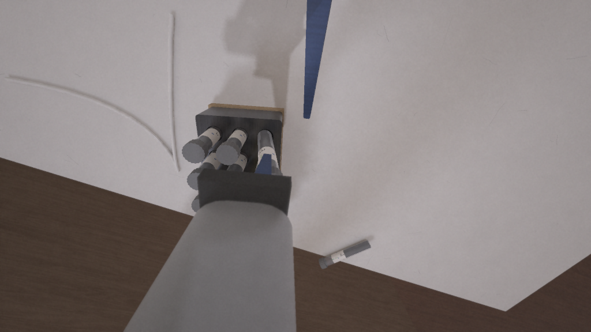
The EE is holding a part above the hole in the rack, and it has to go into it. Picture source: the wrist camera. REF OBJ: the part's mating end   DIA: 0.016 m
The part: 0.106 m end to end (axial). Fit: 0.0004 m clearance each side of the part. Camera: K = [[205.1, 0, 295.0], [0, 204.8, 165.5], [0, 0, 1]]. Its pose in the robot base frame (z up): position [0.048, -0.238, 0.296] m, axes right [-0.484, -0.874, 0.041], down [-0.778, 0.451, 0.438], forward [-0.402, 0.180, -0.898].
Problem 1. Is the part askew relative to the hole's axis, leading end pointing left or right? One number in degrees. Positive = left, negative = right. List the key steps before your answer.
Leading end at [264, 136]
30 mm back along its center line: [265, 145]
If it were straight, that would be at [261, 145]
The difference has a component of 3.9 px right
At about 1.0 px/mm, that's 3.9 / 1.0 = 3.9 mm
Its tail end leans asin(3.9 / 30) = 7° that way, so its leading end points left
=> 7

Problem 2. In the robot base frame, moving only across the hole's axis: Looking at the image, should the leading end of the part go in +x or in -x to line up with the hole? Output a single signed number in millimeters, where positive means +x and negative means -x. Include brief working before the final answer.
Move right ≈ 1.2 mm, along [-0.75, -0.67, 0.00]
Move away from the camera ≈ 1.6 mm, along [-0.67, 0.75, 0.00]
x: 1.2 × -0.75 + 1.6 × -0.67 = -2.0 mm
=> -2.0

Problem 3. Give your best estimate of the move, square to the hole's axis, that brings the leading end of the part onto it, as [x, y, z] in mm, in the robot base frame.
[-2.0, 0.4, 0.0]

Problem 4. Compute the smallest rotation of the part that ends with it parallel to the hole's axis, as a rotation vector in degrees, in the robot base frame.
[-6, 5, 0]

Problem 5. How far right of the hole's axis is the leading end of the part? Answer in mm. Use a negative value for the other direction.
-1.2

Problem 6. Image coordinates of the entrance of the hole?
[265, 137]

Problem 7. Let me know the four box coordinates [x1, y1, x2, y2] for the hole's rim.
[258, 130, 272, 143]

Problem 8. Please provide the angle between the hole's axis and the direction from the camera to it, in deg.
19°

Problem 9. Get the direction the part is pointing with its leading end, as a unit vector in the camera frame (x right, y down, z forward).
[-0.17, -0.45, 0.88]

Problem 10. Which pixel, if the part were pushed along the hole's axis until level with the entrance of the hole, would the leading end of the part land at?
[264, 135]
